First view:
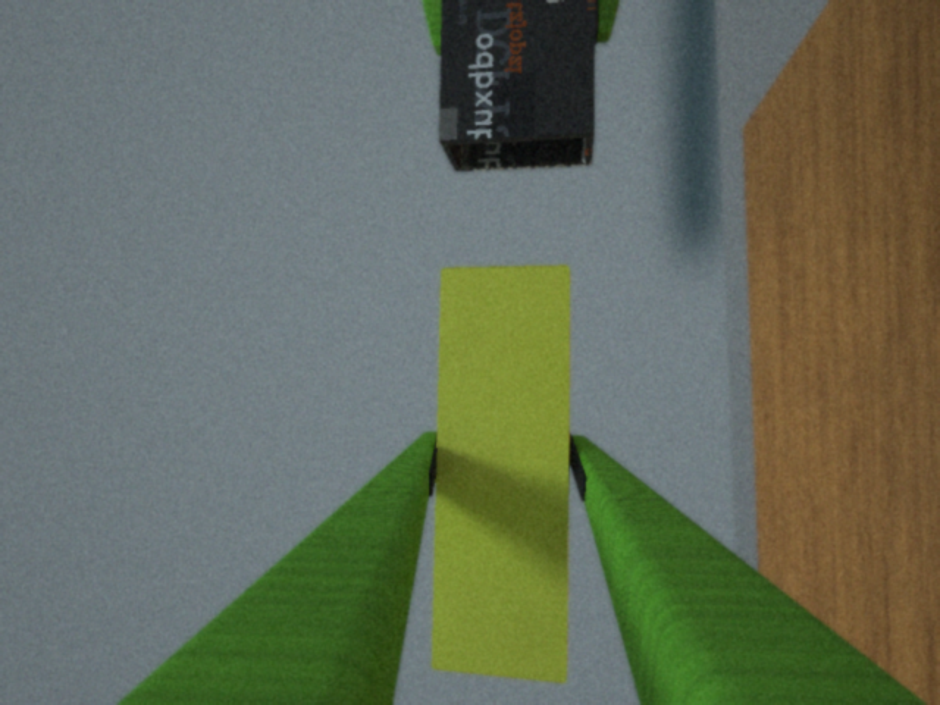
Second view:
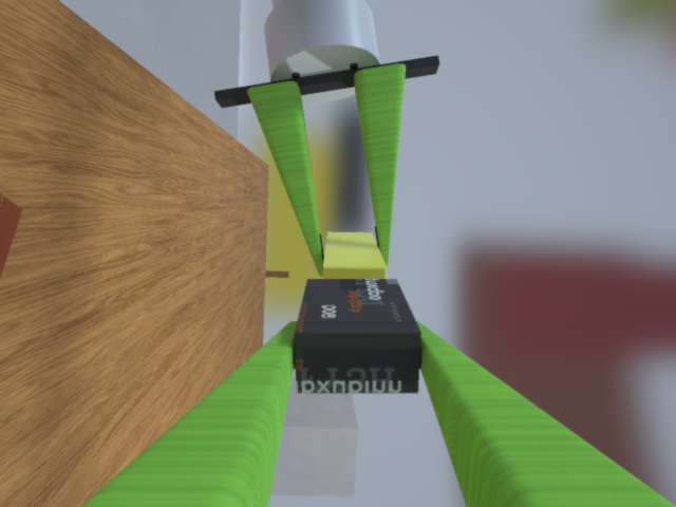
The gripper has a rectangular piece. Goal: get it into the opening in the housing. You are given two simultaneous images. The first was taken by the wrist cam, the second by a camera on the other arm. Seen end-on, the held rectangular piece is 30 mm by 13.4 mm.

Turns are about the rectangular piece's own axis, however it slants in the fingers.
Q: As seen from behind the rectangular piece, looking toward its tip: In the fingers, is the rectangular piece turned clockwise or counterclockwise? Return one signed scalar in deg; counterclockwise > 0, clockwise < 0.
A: 9.4
